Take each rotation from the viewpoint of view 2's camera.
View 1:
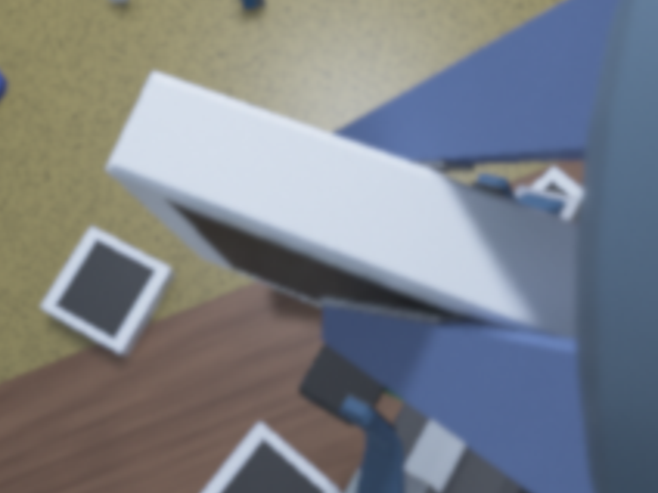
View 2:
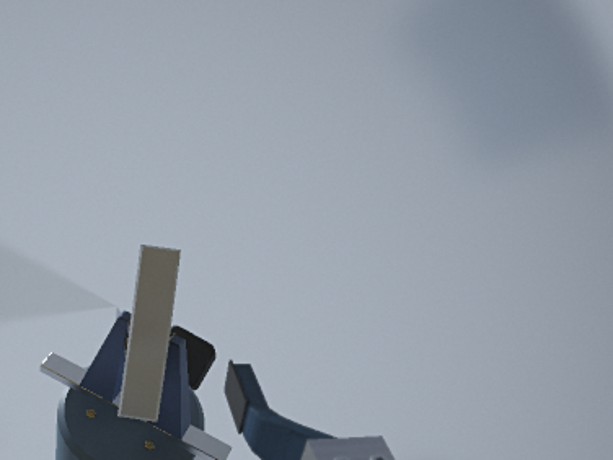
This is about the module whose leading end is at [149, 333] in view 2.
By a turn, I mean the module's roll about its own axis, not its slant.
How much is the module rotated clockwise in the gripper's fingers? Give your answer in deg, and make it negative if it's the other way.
-18
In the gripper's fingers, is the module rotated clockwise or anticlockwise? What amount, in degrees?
anticlockwise, 18°
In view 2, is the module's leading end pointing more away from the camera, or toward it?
toward
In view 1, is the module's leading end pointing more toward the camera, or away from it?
away
